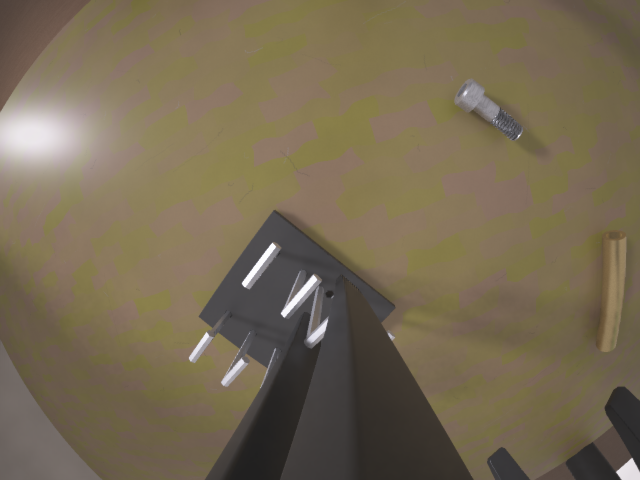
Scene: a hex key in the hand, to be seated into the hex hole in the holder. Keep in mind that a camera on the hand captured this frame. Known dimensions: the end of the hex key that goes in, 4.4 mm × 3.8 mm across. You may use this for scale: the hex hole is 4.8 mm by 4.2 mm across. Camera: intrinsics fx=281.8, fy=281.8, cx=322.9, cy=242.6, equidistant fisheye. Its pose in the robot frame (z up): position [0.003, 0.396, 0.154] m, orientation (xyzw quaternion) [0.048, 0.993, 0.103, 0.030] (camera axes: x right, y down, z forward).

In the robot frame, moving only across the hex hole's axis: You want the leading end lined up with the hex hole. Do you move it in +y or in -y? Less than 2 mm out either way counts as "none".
+y

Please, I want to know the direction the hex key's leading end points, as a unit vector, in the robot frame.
[0.00, 0.00, -1.00]

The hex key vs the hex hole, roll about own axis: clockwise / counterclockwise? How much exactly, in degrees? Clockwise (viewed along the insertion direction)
Hard to tell from this view: probably between 18° clockwise and 15° counterclockwise. I'd look again from closer, or from another side.

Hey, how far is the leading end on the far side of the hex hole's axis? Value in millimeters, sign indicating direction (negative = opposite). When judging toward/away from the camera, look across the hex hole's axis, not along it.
-3.8

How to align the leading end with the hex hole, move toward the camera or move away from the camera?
away

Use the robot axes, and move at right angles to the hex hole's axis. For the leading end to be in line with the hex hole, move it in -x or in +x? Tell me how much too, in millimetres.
4.7 mm -x

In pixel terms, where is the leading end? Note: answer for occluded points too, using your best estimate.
(320, 289)

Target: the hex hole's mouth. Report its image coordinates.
(329, 294)

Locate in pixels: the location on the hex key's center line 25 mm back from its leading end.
(316, 308)

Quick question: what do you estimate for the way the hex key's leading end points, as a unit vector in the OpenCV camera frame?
[0.05, -0.21, 0.98]

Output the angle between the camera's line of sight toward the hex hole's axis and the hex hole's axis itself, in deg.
22

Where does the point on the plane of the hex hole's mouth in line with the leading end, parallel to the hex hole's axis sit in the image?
(320, 287)

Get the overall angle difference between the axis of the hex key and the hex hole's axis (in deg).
0
